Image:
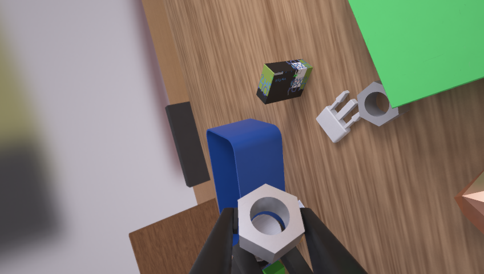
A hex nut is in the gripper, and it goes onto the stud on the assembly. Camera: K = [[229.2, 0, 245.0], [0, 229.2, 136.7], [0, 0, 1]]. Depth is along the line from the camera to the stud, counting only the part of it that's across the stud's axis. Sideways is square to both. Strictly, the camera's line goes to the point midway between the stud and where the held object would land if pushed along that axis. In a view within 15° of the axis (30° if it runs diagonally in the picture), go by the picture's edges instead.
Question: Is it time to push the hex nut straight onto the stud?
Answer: Not yet. Tilt the hex nut's tail end 8° right, pivoting on its leading end. Then push it straight on.
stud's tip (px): (265, 230)
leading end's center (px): (267, 228)
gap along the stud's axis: 0.4 cm
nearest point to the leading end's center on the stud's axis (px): (267, 228)
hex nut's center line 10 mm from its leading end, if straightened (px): (270, 222)
